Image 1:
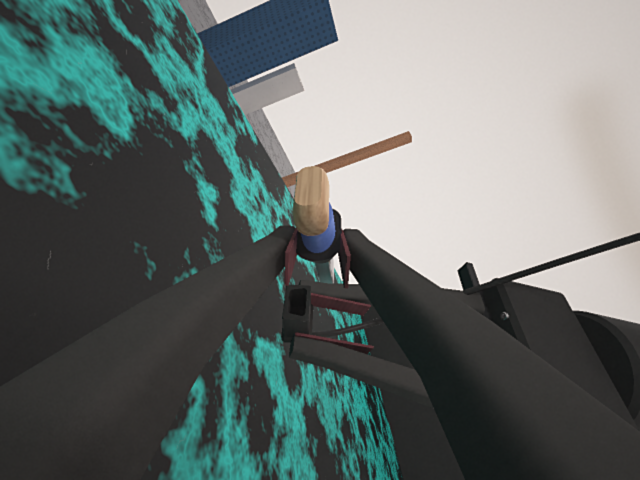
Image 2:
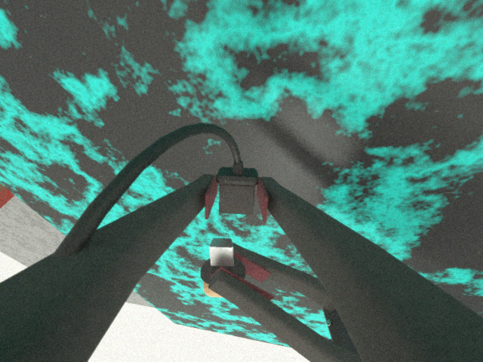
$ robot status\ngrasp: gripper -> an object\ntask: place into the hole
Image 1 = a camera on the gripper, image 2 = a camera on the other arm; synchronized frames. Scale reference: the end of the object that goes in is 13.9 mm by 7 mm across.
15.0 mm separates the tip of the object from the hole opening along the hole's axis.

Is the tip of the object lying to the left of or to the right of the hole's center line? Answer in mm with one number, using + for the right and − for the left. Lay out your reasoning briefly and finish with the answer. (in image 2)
Tip at [221, 242], hole at [236, 208]
Gap along the axis ≈ 15.0 mm
Pushed straight in, it lands at [221, 221]
Its miss has a component of 14.2 px to the left
Scale that way ≈ 1.75 px/mm
Offset = 14.2 / 1.75 = 8.1 mm
Final answer: -8.1
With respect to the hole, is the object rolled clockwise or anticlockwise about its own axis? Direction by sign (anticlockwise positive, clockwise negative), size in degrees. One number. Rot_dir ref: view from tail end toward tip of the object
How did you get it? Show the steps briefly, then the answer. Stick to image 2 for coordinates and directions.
Across its tip, its midline runs from [210, 242] to [232, 242]
Matched to the hole, that would run from [210, 242] to [232, 242]
So it's rolled about 0°
Final answer: 0
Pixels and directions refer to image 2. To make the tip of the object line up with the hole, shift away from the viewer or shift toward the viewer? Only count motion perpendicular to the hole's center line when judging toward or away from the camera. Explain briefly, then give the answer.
Image 2: tip at [221, 242], hole at [236, 208]
Image 1: tip at [326, 272], hole at [297, 301]
Let g be the gap along the axis, d the offset away from image 2's camera, and s the offset to the right in image 2
s ≈ -8.1 mm
In image 2 it looks 19.9 mm out along the axis: 0.84 g - 0.55 d - 0.02 s = 19.9
In image 1 it looks 14.4 mm across the axis (right is positive): -0.99 d - 0.16 s = 14.4
Solving: g = 14.8 mm, d = -13.2 mm
Final answer: away
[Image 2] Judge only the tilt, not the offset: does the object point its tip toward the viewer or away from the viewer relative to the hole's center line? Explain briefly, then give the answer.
Tip at [221, 242]
20 mm back along its center line: [222, 263]
If it were straight, that would be at [221, 267]
The difference has a component of 4.2 px away from the viewer
At about 1.24 px/mm, that's 4.2 / 1.24 = 3.4 mm
Its tail end leans asin(3.4 / 20) = 10° that way, so its tip points toward the viewer
Final answer: toward
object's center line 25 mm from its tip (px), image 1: [319, 237]
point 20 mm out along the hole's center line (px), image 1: [296, 277]
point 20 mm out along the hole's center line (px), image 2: [235, 234]
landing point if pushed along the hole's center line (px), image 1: [325, 289]
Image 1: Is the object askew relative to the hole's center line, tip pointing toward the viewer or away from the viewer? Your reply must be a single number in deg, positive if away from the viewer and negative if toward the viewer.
1
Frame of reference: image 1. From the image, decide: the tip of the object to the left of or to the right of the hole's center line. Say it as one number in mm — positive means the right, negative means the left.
13.8
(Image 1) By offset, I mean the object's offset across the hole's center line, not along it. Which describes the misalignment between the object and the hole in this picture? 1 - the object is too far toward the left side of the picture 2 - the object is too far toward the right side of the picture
2
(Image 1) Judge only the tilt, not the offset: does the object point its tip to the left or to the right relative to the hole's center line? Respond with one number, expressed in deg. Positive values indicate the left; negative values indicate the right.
-10
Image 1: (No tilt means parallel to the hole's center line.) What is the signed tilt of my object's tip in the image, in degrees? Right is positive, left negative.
10°
